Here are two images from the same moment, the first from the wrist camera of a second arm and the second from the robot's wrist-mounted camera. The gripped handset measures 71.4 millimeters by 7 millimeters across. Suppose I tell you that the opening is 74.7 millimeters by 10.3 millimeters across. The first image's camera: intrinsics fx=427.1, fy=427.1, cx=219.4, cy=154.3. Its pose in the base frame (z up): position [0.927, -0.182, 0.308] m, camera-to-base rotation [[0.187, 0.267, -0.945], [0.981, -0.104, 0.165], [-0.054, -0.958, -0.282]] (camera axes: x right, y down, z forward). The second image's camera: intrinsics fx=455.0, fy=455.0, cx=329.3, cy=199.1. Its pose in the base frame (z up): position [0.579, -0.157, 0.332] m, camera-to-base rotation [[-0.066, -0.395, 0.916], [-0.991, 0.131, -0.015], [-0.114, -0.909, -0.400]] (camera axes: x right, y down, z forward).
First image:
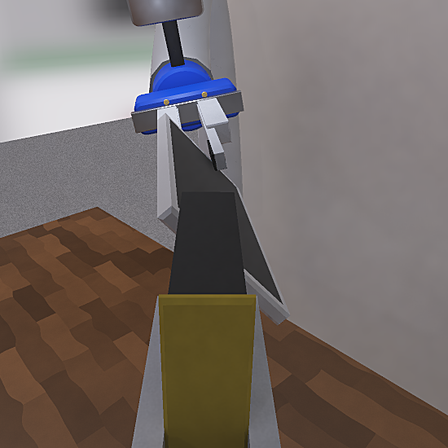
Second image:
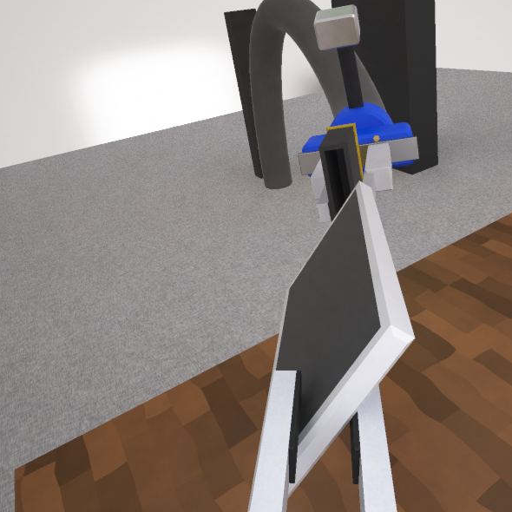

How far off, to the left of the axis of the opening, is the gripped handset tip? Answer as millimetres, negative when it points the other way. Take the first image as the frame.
-8

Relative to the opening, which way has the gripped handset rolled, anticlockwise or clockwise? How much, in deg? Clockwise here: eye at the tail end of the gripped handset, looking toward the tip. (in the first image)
clockwise, 42°

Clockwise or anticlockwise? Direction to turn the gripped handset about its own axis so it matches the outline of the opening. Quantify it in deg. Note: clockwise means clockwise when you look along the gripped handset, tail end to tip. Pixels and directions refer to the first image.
anticlockwise, 42°

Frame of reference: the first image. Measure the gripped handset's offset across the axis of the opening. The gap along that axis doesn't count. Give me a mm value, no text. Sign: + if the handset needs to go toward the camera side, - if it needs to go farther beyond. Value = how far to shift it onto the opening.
5

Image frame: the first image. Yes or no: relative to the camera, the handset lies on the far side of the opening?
Yes

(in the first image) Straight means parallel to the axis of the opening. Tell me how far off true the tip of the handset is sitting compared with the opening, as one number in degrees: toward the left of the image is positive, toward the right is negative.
-6°

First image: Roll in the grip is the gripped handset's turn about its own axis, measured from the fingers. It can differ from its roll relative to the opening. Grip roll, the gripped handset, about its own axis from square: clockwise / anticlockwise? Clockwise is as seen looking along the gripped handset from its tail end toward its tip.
clockwise

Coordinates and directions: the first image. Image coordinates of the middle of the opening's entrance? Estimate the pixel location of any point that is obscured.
(207, 301)

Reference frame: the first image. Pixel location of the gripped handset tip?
(229, 272)

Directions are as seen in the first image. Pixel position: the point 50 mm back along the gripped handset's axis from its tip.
(213, 209)

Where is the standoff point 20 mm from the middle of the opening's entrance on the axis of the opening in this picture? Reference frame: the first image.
(207, 265)

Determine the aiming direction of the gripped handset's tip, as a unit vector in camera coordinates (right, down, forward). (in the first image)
[0.14, 0.36, -0.92]

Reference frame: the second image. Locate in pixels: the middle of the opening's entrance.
(345, 214)

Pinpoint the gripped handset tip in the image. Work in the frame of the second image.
(327, 239)

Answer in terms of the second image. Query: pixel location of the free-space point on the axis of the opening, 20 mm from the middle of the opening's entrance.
(341, 229)

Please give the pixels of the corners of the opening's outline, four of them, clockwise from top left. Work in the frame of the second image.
(324, 151), (343, 148), (364, 273), (346, 275)

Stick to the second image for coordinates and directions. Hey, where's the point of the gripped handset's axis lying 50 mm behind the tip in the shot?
(326, 288)

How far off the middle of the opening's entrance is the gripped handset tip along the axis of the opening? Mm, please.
21 mm

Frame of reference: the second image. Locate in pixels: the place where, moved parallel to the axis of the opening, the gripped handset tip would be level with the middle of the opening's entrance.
(331, 223)

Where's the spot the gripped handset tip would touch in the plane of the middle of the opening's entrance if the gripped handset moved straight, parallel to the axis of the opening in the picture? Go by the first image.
(232, 312)

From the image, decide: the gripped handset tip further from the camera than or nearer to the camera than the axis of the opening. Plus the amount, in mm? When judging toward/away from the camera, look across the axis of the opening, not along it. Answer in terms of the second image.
further, 7 mm

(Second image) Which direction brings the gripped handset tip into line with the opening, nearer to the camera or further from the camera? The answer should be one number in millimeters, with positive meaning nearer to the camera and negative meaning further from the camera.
7
